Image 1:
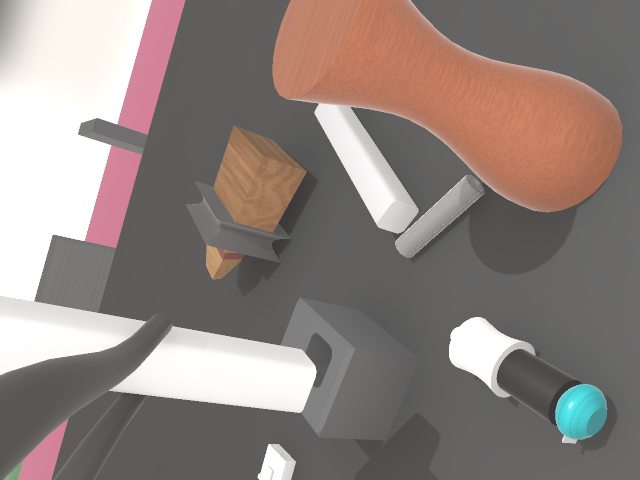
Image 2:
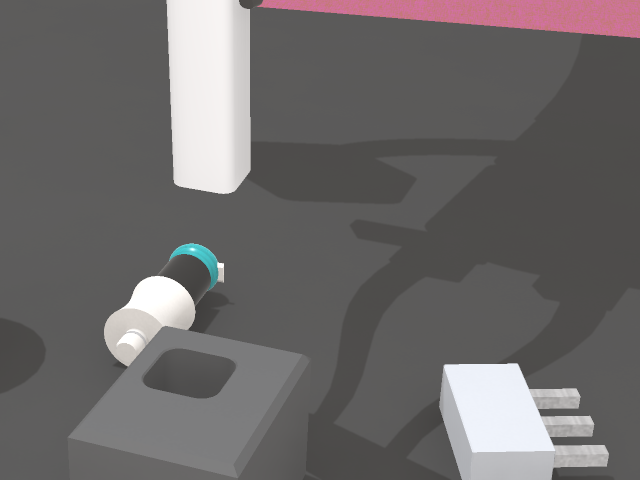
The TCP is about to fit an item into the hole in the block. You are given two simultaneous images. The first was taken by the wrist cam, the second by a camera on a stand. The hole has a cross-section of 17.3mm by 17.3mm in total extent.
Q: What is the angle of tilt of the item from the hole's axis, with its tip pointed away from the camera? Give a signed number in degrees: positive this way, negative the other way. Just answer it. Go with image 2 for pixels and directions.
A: 4.3
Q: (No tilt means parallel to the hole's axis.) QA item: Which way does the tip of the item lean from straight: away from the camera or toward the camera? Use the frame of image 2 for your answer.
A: The tip leans 4.3° away from the camera.
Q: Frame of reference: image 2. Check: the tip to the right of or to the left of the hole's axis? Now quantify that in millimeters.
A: 4.8 mm right
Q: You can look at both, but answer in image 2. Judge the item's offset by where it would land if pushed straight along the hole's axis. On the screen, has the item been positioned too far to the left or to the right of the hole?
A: It has been positioned too far to the right.
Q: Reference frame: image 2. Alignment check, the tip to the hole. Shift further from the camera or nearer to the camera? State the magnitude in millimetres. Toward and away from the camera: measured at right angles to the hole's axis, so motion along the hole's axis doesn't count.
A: 37.6 mm nearer
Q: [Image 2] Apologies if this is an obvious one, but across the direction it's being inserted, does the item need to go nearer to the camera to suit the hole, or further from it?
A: nearer
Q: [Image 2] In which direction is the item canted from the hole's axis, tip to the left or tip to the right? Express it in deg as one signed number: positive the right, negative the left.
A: 1.5
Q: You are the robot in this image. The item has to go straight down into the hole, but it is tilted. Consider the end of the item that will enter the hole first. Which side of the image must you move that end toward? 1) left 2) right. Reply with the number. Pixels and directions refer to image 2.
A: 1
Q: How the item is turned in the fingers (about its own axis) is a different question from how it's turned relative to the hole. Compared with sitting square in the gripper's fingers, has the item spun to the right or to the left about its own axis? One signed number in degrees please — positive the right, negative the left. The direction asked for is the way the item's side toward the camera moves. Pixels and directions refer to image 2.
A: 0.8
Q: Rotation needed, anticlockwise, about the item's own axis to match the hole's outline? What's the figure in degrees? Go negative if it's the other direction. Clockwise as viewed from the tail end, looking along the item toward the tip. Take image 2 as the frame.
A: -0.8
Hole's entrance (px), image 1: (315, 360)
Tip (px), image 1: (299, 380)
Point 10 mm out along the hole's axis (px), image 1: (293, 357)
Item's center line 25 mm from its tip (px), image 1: (221, 368)
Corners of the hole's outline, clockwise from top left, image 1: (313, 329), (334, 350), (317, 391), (298, 368)
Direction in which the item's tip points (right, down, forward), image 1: [0.85, 0.25, 0.46]
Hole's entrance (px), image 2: (190, 371)
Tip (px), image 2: (212, 175)
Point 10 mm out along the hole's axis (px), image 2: (190, 332)
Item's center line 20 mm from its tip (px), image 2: (210, 97)
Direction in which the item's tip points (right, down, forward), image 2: [-0.02, 0.86, 0.51]
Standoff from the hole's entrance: 30.0 mm
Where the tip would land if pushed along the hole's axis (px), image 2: (211, 287)
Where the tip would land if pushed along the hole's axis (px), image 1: (376, 388)
